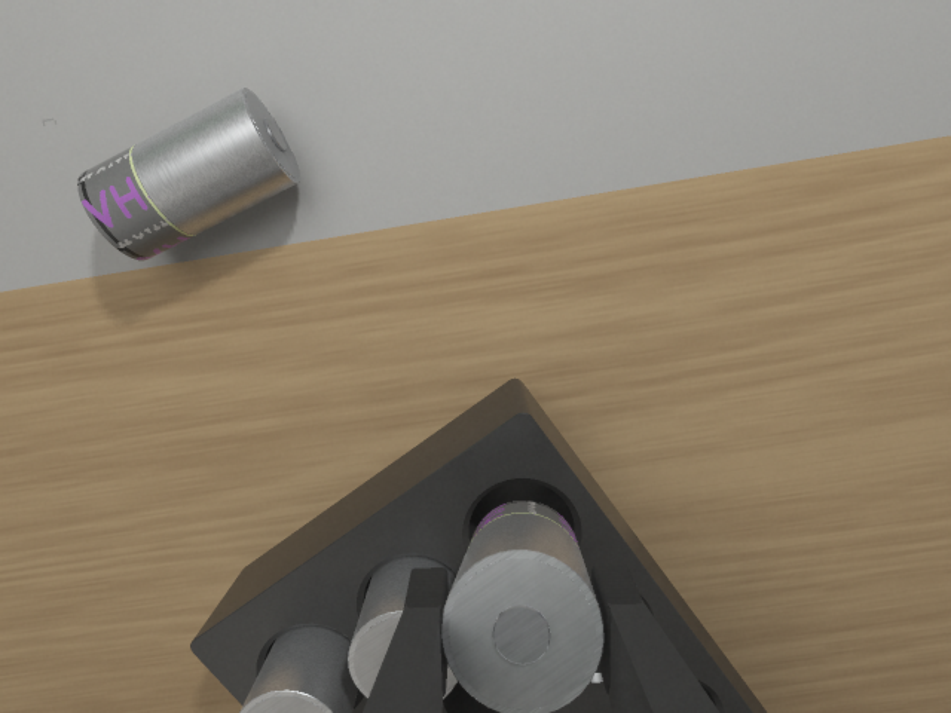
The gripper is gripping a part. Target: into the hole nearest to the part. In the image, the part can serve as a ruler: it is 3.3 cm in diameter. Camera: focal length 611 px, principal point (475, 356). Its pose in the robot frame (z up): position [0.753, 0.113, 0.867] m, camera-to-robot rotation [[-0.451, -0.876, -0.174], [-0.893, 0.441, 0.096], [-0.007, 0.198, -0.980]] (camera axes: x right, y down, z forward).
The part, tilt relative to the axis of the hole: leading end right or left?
right
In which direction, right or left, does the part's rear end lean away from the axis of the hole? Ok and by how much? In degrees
left, 2°
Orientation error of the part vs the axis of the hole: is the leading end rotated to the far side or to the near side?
far side
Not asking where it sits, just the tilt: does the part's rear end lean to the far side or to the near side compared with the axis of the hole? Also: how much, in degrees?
near side, 16°
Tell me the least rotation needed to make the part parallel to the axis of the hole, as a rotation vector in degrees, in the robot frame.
[-3, -16, 0]
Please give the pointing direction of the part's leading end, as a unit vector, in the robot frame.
[-0.27, 0.05, -0.96]
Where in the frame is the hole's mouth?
(521, 534)
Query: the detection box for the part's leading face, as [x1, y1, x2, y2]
[469, 500, 579, 611]
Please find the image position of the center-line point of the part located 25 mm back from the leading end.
(523, 580)
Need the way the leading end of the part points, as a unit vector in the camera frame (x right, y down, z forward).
[0.09, 0.07, 0.99]
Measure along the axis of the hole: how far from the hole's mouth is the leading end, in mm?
14.2 mm
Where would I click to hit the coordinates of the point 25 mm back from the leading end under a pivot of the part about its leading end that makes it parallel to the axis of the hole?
(531, 605)
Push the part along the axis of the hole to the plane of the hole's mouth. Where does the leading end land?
(521, 532)
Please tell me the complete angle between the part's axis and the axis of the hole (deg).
16°
